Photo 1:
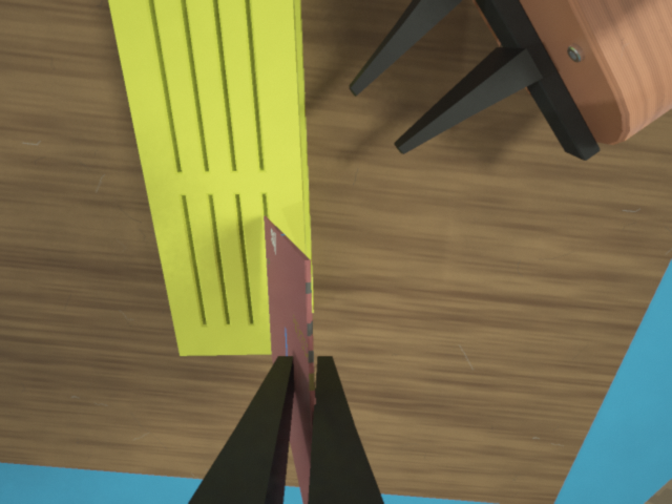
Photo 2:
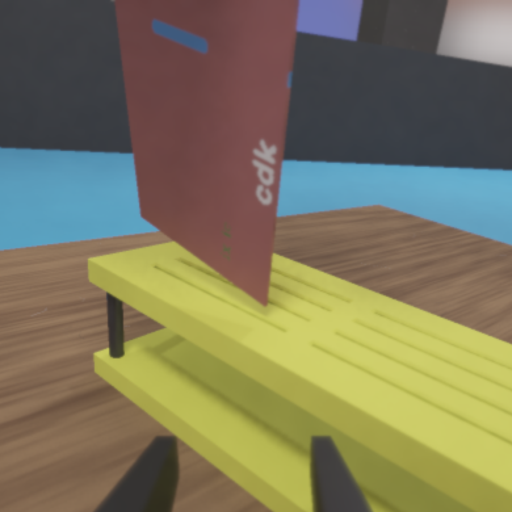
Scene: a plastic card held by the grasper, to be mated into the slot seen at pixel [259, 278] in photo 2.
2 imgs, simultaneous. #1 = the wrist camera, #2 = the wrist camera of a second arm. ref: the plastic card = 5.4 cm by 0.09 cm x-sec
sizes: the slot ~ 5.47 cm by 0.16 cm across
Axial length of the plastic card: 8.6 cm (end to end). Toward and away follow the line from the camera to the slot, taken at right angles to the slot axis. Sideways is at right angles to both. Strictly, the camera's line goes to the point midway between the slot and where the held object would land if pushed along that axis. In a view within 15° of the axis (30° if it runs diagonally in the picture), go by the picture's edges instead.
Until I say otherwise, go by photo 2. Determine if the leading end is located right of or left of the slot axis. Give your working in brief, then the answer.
Leading end at x=198, y=257, slot at x=259, y=278
Gap along the axis ≈ 8.8 mm
Pushed straight in, it lands at x=197, y=286
Its miss has a component of 61.4 px left
Scale that way ≈ 3.33 px/mm
Offset = 61.4 / 3.33 = 18.4 mm
Answer: left
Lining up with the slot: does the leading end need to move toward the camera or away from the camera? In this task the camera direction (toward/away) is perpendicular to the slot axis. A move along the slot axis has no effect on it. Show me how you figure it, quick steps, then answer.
Photo 2: leading end at x=198, y=257, slot at x=259, y=278
Photo 1: leading end at x=268, y=288, slot at x=219, y=264
Let g be the gap along the axis, d the offset away from photo 2's camera, and s the offset to the right in photo 2
s ≈ -18.5 mm
In photo 2 it looks 4.0 mm out along the axis: 0.93 g + 0.37 d + 0.02 s = 4.0
In photo 1 it looks -2.2 mm out along the axis: 0.47 g + 0.88 d - 0.13 s = -2.2
Solving: g = 8.6 mm, d = -9.8 mm
Answer: away
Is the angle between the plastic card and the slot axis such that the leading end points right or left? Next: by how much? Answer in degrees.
right, 2 deg
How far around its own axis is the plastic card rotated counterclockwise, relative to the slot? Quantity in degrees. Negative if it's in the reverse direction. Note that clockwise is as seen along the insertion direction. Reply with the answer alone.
-1
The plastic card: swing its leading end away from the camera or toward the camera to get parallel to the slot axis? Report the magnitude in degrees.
toward, 17 deg
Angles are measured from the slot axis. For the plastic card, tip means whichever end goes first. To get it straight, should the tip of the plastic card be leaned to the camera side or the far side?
Lean it 17° to the camera side.
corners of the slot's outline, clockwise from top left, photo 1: x=207, y=197, x=212, y=197, x=229, y=323, x=225, y=323
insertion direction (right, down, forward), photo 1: [0.00, -0.38, 0.93]
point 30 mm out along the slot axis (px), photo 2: x=269, y=181
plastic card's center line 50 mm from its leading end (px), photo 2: x=193, y=68
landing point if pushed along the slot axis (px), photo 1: x=272, y=278
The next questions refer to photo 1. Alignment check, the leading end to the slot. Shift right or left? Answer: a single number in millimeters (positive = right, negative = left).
-20.5
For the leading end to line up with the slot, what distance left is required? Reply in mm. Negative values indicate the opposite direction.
20.5
